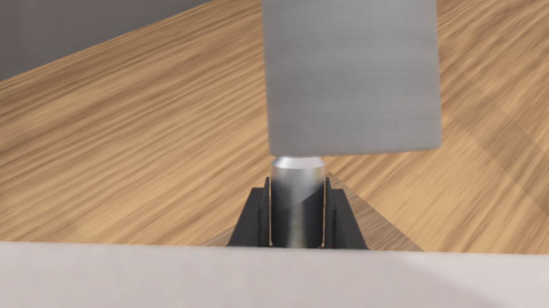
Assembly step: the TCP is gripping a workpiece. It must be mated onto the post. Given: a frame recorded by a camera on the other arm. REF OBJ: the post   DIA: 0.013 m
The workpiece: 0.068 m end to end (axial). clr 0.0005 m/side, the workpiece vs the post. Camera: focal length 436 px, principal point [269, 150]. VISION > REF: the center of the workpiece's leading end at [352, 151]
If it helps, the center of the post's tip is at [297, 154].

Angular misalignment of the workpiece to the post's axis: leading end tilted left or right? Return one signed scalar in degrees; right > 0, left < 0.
3.9
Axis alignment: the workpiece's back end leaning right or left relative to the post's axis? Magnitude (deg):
left, 3.9 deg
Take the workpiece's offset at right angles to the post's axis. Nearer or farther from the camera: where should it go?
farther
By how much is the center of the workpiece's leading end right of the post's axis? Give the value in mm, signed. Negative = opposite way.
8
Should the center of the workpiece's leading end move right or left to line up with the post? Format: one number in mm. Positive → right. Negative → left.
-8
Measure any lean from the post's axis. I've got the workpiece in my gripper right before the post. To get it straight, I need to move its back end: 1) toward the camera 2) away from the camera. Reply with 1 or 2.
1
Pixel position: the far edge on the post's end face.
[298, 151]
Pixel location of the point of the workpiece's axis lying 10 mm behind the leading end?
[347, 54]
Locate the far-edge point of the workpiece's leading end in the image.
[347, 149]
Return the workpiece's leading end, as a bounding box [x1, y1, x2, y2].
[269, 146, 442, 157]
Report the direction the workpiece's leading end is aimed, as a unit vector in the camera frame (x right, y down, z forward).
[0.05, 1.00, 0.03]
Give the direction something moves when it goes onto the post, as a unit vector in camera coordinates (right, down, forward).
[0.00, 0.98, 0.18]
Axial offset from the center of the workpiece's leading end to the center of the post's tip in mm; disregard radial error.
11 mm
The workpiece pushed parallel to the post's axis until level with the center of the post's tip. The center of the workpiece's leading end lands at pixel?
[349, 256]
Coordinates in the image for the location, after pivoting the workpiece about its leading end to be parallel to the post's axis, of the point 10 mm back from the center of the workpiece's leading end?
[355, 52]
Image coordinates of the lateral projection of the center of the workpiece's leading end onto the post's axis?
[298, 106]
